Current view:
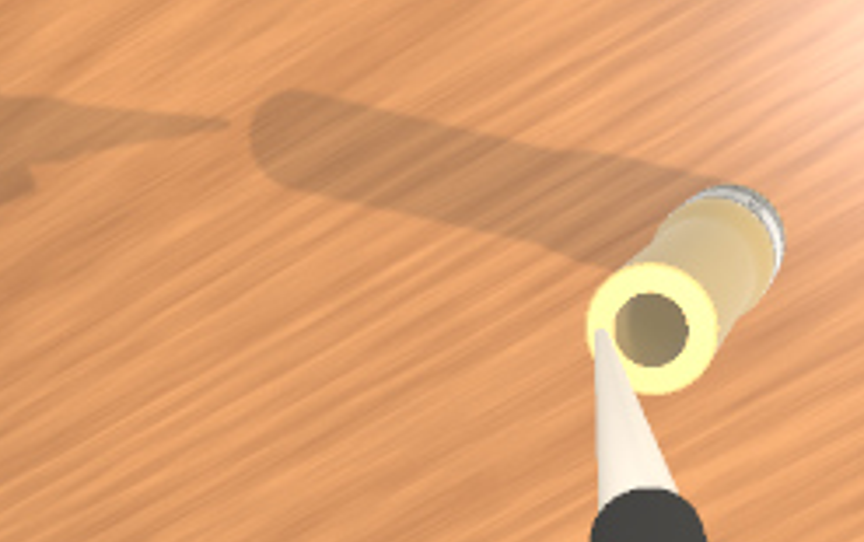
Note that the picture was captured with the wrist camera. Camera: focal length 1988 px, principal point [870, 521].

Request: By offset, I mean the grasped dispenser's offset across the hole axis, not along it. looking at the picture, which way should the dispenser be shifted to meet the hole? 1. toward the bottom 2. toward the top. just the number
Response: 1
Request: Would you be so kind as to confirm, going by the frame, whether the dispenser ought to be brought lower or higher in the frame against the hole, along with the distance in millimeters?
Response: Lower, 0.9 mm
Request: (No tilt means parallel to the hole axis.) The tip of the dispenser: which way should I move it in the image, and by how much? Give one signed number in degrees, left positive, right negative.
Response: -12°
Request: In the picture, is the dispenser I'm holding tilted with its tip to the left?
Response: Yes
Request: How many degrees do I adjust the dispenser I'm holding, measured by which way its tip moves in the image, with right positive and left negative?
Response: 12°
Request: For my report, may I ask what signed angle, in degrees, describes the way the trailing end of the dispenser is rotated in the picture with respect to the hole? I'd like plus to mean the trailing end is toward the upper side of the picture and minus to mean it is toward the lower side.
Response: -10°
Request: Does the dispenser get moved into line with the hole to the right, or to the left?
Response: right
